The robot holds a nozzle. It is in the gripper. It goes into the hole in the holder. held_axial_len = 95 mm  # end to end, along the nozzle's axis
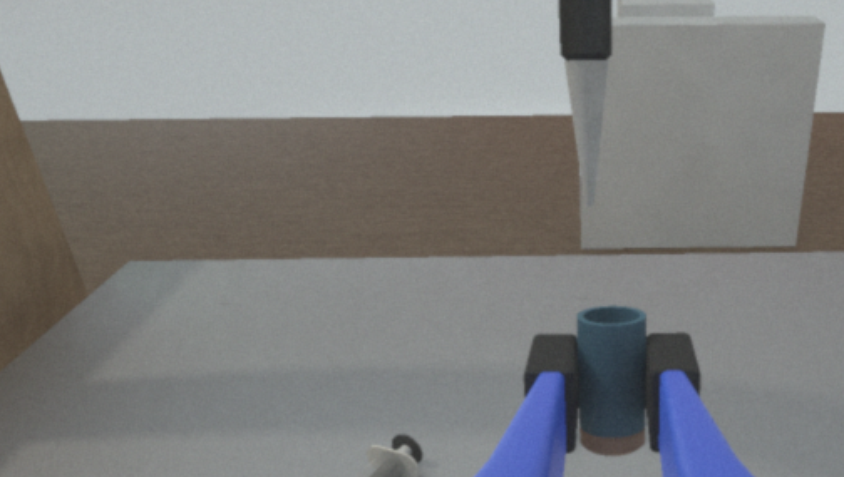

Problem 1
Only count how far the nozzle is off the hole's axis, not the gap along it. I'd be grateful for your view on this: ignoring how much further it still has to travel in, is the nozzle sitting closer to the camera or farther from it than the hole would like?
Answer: closer

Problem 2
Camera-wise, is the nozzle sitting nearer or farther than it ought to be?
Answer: nearer

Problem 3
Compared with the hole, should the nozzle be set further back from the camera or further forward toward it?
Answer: Further back

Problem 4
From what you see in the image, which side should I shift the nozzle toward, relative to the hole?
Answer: The right
